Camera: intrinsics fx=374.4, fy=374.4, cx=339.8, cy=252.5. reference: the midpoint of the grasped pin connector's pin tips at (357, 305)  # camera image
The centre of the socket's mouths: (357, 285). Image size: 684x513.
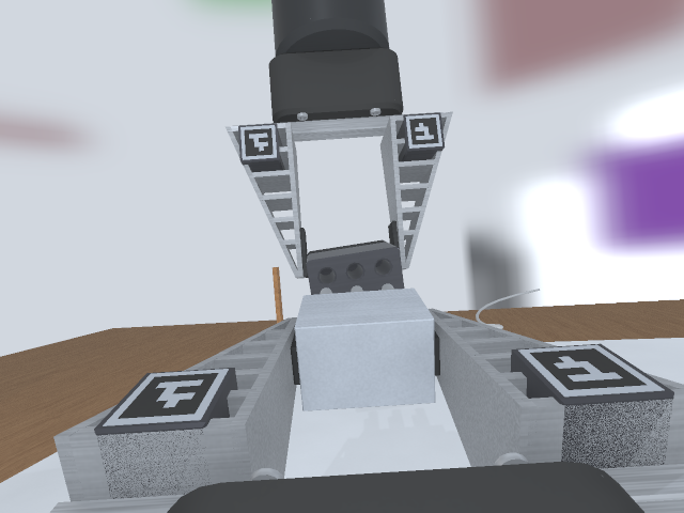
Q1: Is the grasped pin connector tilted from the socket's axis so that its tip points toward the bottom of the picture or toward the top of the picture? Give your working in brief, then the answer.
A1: Tip at (357, 305)
30 mm back along its center line: (362, 339)
If it were straight, that would be at (369, 331)
The difference has a component of 7.7 px toward the bottom of the picture
At about 3.06 px/mm, that's 7.7 / 3.06 = 2.5 mm
Its back end leans asin(2.5 / 30) = 5° that way, so its tip points toward the top of the picture
Answer: Up
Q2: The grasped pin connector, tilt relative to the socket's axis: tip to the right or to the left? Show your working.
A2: Tip at (357, 305)
30 mm back along its center line: (362, 339)
If it were straight, that would be at (369, 331)
The difference has a component of 6.2 px to the left
At about 3.16 px/mm, that's 6.2 / 3.16 = 2.0 mm
Its back end leans asin(2.0 / 30) = 4° that way, so its tip points to the right
Answer: Right
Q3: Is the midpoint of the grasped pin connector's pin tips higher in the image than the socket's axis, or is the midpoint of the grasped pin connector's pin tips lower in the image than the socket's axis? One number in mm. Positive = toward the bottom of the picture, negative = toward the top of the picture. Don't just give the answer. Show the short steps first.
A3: Tip at (357, 305), socket at (357, 285)
Gap along the axis ≈ 12.1 mm
Pushed straight in, it lands at (354, 298)
Its miss has a component of 12.5 px toward the bottom of the picture
Scale that way ≈ 2.31 px/mm
Offset = 12.5 / 2.31 = 5.4 mm
Answer: +5.4
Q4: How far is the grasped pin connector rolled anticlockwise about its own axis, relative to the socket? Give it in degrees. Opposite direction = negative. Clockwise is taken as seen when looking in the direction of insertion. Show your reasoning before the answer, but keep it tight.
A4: Across its tip, its midline runs from (323, 308) to (392, 303)
Matched to the socket, that would run from (323, 310) to (392, 301)
So it's rolled about 4° clockwise
Answer: -4
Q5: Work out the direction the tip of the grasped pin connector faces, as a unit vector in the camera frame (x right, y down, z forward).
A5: [-0.01, -0.21, 0.98]
